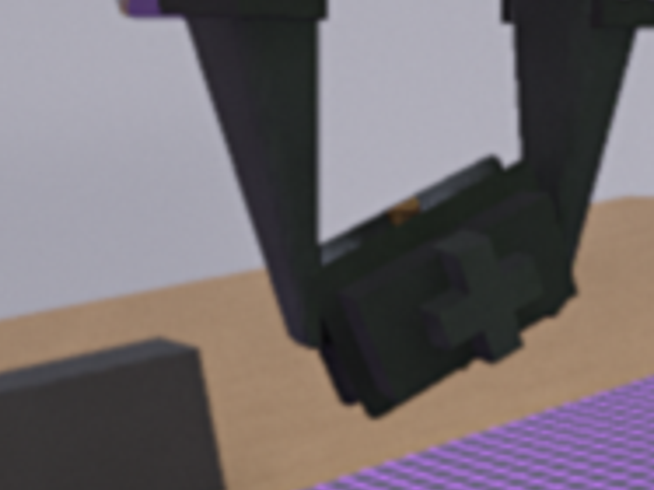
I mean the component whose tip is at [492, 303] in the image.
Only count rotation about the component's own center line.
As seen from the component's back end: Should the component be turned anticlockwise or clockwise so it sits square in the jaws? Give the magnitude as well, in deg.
anticlockwise, 21°

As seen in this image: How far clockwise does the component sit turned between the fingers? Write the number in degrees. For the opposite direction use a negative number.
-21

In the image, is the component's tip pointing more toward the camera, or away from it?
toward
